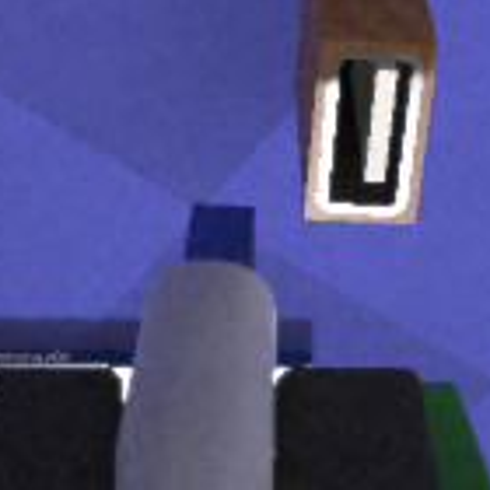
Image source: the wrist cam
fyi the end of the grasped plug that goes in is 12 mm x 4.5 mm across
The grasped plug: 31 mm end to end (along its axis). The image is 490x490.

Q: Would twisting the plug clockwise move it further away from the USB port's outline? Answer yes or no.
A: No
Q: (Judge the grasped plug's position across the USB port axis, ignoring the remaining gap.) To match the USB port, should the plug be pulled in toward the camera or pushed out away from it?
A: Pulled in
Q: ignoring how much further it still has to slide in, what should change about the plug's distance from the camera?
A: make it closer
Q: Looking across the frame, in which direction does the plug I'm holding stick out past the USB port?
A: To the left.
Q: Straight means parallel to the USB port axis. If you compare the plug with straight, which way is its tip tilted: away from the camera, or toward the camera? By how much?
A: Away from the camera, 14 degrees
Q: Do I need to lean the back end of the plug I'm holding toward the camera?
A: No.
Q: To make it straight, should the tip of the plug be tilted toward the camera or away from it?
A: The tip should be tilted 14° toward the camera.
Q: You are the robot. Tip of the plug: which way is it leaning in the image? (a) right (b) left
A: a
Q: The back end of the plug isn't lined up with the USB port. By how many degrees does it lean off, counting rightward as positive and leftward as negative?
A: -2°
